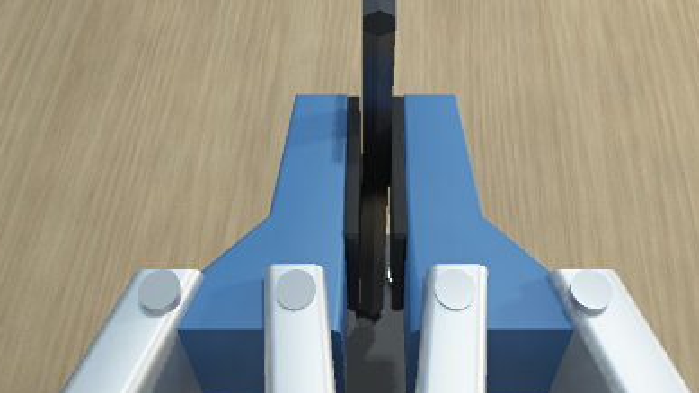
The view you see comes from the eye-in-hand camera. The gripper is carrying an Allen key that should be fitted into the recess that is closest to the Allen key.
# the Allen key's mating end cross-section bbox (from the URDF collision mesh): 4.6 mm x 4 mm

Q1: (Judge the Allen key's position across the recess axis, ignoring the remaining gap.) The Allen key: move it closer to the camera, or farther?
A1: Farther
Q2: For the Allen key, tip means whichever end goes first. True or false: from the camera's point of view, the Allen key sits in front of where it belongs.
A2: True
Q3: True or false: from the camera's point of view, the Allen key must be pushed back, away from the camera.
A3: True
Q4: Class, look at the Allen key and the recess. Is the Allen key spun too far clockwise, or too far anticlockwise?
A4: clockwise
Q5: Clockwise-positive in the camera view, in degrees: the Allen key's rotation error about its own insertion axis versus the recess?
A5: 13°
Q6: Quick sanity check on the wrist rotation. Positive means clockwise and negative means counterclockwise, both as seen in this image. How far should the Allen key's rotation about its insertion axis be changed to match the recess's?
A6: -13°
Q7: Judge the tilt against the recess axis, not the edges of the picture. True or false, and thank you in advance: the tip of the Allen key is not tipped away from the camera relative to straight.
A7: True
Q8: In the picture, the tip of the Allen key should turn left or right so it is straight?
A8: left
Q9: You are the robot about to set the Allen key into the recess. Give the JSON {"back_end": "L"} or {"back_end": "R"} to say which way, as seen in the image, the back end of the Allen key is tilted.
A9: {"back_end": "L"}
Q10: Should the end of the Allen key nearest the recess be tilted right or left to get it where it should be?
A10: left
